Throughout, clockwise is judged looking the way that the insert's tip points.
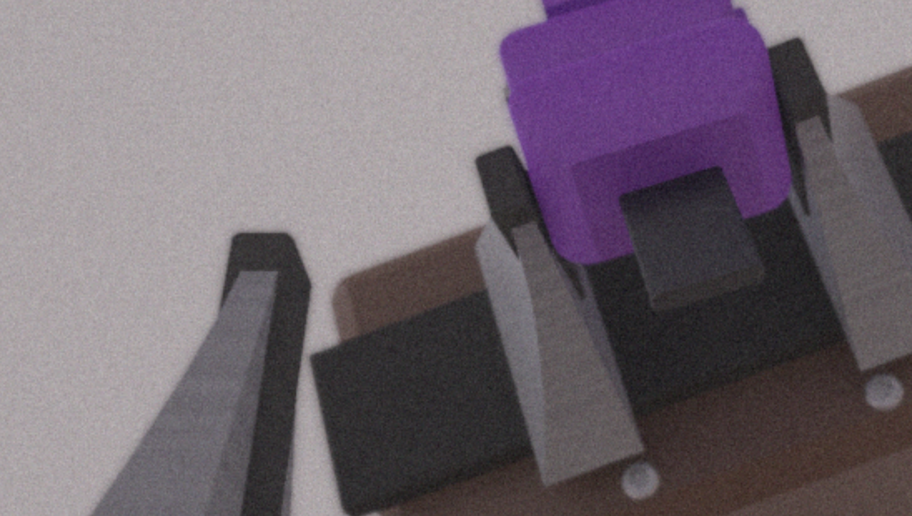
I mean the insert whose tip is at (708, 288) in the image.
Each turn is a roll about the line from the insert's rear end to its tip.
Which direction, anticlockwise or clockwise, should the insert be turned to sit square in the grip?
clockwise
